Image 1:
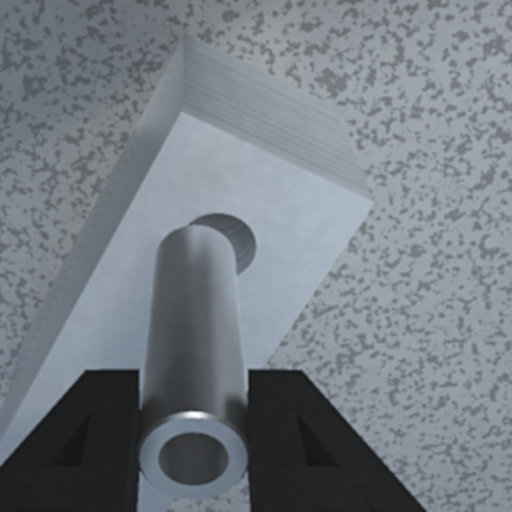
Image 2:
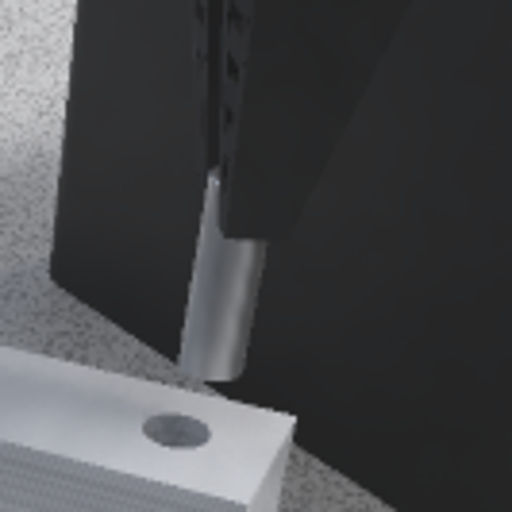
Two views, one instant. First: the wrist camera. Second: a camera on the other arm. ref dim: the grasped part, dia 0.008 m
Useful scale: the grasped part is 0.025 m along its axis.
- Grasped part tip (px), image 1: (195, 260)
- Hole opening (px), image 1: (217, 247)
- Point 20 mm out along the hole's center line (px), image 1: (223, 373)
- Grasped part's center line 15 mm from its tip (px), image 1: (194, 363)
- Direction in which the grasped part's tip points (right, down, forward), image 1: [0.01, -0.36, 0.93]
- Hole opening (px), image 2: (176, 431)
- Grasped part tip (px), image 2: (210, 366)
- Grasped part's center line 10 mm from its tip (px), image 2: (223, 293)
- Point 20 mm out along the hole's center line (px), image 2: (200, 285)
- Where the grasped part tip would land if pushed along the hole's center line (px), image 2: (200, 421)
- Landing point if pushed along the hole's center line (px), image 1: (195, 219)

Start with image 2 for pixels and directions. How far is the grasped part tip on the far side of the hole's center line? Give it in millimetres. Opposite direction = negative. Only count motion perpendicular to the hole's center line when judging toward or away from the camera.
3.3

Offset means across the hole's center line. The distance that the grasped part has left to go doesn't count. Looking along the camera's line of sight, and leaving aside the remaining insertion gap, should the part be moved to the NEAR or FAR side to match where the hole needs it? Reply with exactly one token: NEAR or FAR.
NEAR

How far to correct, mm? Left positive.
2.8 mm

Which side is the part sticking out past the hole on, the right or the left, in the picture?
right
